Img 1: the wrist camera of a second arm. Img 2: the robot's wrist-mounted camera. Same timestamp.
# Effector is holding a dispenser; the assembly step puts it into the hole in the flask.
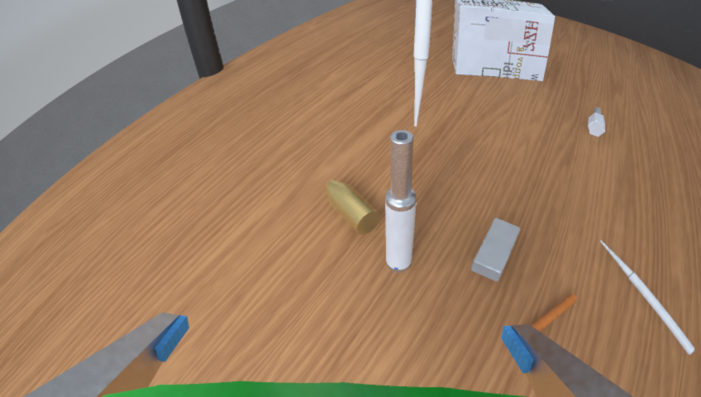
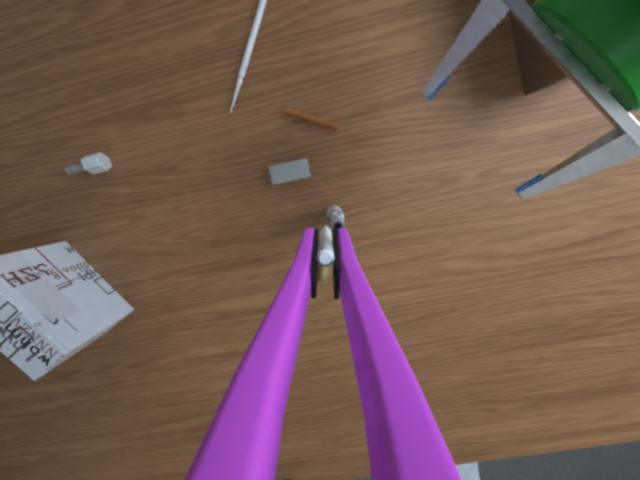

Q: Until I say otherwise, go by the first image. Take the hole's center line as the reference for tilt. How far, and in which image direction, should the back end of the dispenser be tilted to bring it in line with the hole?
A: 3° to the left
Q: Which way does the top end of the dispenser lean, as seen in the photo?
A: Right
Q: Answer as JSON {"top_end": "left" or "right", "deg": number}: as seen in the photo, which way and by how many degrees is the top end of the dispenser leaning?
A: {"top_end": "right", "deg": 3}
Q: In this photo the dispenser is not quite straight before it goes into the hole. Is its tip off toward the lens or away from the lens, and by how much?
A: Away from the lens, 2°
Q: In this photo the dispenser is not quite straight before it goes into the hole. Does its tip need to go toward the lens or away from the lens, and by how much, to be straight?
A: Toward the lens, 2°
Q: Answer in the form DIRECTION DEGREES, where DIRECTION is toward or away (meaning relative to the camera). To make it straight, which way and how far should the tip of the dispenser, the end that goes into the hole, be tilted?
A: toward 2
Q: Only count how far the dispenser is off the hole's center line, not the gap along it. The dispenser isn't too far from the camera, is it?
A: Yes, it is.
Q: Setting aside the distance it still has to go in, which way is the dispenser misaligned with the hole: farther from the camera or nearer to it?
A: Farther
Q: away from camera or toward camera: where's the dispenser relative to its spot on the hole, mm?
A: away from camera, 6.9 mm
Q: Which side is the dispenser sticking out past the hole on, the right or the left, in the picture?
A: right
